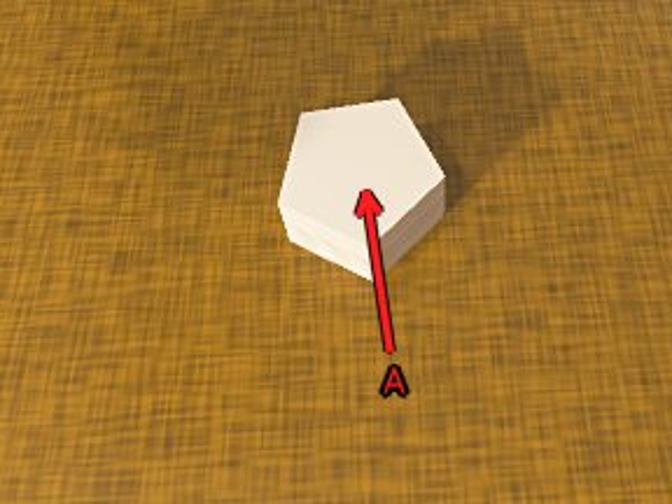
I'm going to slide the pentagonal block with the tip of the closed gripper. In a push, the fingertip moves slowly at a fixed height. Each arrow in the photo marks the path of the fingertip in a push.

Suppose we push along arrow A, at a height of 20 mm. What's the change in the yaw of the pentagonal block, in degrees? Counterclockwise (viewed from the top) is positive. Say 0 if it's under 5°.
0

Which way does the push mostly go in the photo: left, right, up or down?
up

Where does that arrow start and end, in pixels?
From (389, 349) to (366, 193)
